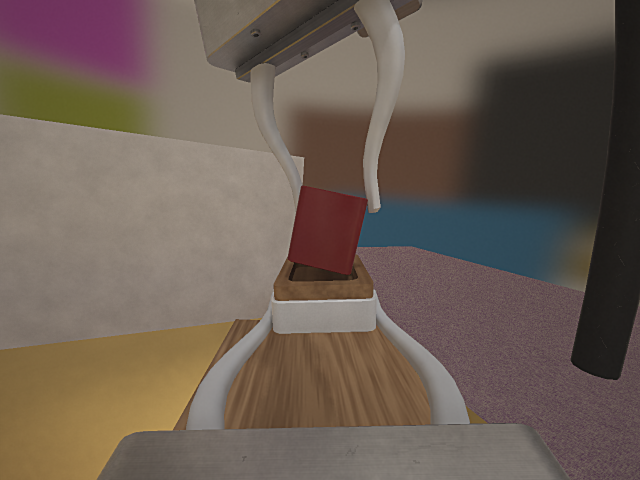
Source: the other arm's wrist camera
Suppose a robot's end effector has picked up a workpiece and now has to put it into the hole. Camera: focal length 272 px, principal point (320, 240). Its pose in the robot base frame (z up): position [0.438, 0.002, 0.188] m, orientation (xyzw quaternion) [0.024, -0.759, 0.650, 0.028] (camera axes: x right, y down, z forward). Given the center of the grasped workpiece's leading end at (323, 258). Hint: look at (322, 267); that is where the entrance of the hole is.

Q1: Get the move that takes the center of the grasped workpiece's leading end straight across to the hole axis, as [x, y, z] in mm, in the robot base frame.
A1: [0.7, -3.1, 0.0]

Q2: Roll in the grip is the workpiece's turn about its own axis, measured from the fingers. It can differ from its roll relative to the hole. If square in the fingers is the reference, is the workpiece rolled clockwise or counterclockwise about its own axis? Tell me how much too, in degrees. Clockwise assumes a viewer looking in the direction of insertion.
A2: counterclockwise, 30°

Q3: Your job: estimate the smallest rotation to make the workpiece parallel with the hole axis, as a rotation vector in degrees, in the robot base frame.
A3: [0, 13, 0]

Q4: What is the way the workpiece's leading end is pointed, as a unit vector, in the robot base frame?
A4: [0.13, -0.02, -0.99]

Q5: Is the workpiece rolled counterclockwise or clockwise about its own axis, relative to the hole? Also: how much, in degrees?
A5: clockwise, 9°

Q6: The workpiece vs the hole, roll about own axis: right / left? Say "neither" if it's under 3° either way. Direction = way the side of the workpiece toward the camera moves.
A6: left

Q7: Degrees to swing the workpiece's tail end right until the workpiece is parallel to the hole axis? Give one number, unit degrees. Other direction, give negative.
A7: -13

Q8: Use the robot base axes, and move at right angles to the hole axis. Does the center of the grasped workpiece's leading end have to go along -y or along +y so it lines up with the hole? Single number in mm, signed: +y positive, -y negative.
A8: -3
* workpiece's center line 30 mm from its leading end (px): (334, 206)
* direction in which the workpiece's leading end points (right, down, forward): [-0.20, 0.96, 0.17]
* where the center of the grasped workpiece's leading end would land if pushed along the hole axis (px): (324, 268)
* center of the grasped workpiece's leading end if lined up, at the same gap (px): (322, 257)
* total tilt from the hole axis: 13°
